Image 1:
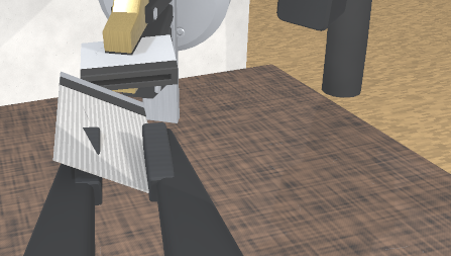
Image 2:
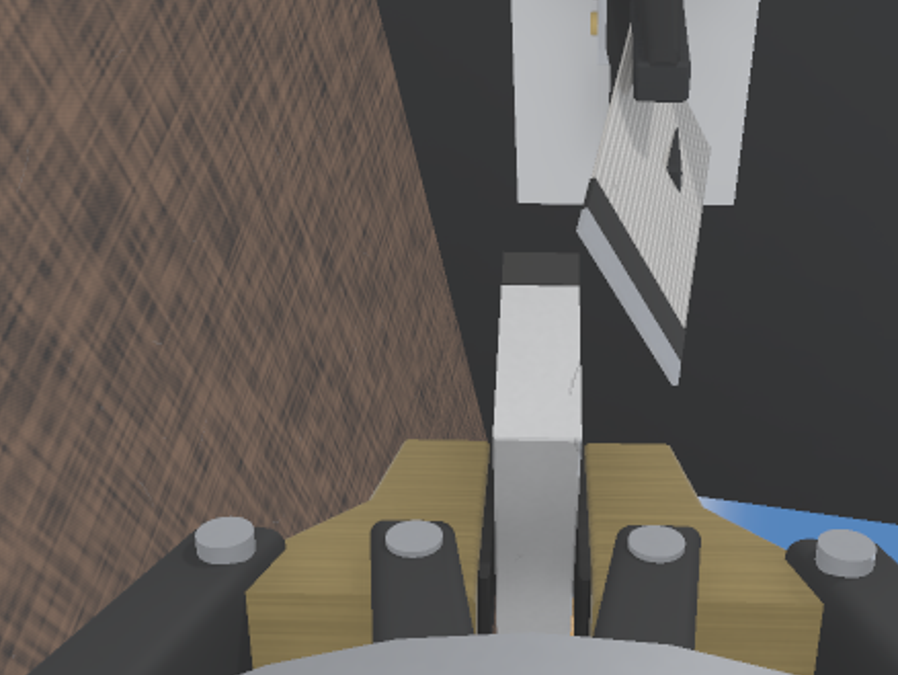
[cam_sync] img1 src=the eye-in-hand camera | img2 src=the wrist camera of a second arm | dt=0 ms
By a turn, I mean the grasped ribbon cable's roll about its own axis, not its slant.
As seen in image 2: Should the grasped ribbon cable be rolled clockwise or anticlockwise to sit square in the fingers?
clockwise
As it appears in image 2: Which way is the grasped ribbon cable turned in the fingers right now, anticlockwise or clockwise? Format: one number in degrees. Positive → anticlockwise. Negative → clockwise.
27
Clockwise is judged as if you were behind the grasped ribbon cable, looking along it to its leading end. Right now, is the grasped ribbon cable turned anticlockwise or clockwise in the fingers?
clockwise
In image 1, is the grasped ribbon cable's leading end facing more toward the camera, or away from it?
away
